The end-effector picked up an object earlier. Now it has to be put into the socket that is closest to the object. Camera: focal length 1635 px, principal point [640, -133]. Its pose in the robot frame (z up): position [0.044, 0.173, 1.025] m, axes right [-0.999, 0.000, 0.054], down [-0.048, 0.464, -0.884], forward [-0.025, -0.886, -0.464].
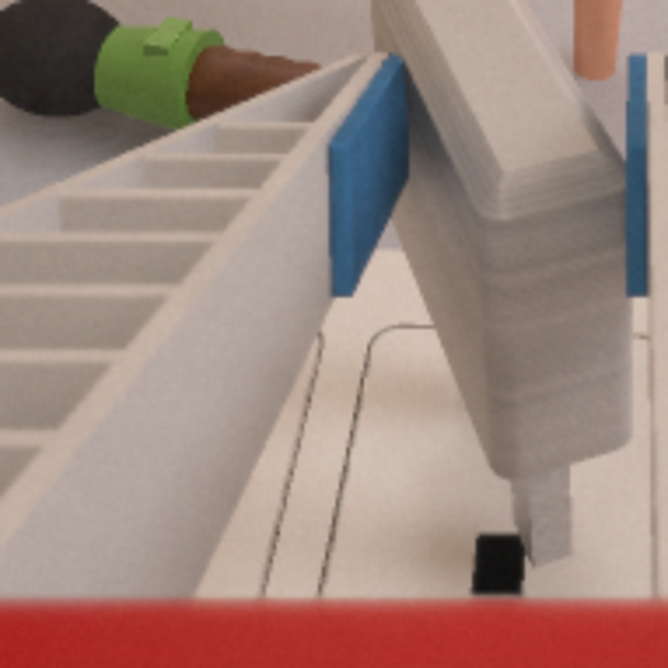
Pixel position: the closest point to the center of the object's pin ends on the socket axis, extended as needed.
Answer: [507, 457]
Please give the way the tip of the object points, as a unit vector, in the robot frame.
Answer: [-0.05, 0.00, -1.00]
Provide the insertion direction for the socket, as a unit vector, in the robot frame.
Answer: [0.00, 0.00, -1.00]
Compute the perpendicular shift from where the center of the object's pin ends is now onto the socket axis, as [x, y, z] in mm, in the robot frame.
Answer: [0.1, 0.0, 0.0]
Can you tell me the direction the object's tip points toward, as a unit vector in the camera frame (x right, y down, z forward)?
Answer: [0.00, 0.89, 0.46]
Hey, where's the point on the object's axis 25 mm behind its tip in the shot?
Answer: [498, 270]
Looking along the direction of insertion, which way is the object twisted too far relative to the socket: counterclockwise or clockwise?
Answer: counterclockwise
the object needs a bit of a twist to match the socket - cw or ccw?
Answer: cw
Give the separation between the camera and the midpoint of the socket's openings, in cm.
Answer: 18.1 cm
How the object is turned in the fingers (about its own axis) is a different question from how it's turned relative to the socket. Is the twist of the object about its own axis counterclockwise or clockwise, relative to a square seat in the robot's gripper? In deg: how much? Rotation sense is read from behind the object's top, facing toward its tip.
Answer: 22 degrees counterclockwise
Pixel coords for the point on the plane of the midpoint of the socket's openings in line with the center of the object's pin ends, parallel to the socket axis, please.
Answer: [507, 475]
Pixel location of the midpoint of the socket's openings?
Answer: [507, 474]
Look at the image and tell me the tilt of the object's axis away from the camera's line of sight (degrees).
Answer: 43
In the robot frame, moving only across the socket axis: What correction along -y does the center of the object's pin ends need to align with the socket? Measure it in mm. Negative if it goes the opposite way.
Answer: 0.0
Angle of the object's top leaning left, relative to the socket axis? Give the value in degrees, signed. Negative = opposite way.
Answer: +3
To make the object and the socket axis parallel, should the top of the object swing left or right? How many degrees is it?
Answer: 3 degrees right
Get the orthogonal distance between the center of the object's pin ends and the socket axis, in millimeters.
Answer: 0.1
